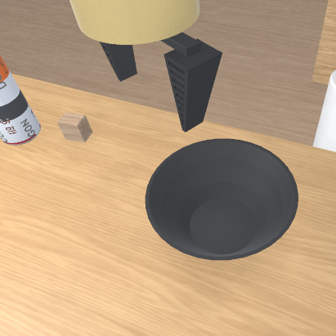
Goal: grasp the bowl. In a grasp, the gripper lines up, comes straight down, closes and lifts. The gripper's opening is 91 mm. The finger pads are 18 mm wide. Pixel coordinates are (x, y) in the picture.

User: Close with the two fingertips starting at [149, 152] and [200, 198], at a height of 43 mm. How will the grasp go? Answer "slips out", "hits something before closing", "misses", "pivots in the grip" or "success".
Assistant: pivots in the grip
